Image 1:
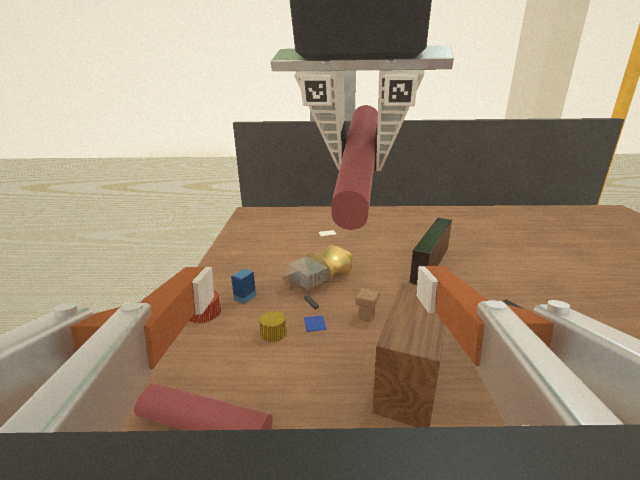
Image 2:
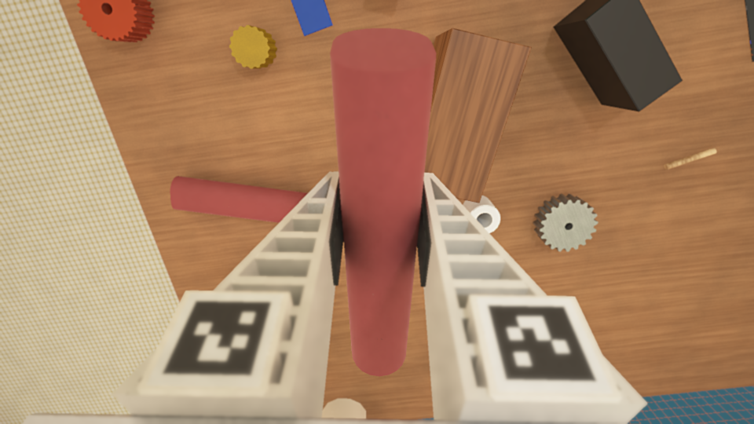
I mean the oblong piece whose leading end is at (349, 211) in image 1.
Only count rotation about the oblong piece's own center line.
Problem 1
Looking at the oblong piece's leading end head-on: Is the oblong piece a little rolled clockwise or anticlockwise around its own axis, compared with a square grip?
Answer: clockwise
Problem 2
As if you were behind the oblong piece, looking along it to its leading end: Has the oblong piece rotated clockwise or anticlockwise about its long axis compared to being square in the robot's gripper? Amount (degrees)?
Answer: anticlockwise, 1.9°
